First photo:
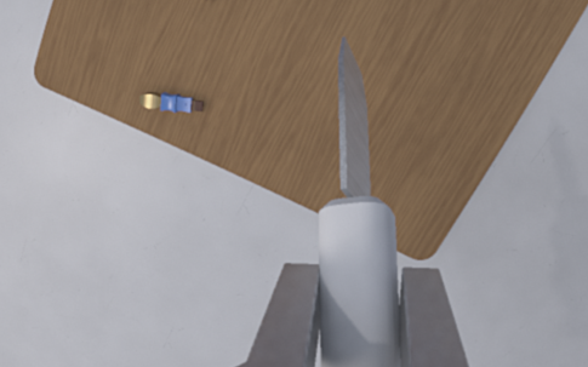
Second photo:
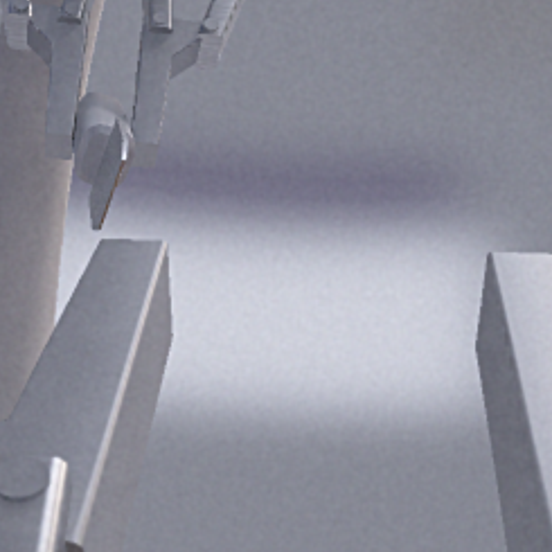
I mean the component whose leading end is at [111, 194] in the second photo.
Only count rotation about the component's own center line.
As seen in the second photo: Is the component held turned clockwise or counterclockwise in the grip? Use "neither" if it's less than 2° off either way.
Clockwise

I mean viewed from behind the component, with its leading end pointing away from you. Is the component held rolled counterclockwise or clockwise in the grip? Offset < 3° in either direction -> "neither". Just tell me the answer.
Counterclockwise

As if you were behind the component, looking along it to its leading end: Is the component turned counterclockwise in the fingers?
Yes

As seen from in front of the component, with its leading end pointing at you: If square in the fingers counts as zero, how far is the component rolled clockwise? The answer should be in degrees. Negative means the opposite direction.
+13

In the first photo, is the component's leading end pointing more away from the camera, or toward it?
Away
